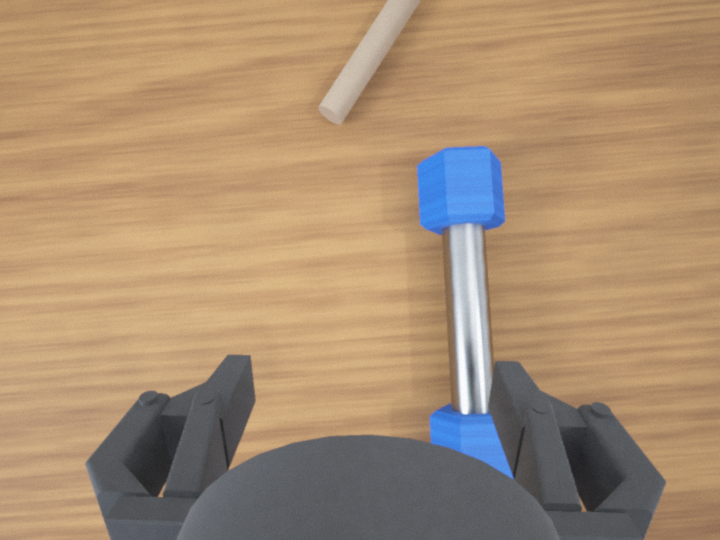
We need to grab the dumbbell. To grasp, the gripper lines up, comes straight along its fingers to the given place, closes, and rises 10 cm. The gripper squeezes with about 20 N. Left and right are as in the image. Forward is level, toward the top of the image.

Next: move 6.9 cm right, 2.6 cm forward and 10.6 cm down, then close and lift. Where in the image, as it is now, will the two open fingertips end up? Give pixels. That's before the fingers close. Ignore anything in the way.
(426, 307) and (561, 309)

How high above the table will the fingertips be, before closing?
1.6 cm

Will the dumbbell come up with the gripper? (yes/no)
yes

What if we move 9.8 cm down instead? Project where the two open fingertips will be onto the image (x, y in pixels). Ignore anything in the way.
(302, 354) and (441, 358)

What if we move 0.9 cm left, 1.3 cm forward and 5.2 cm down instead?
(265, 333) and (436, 337)
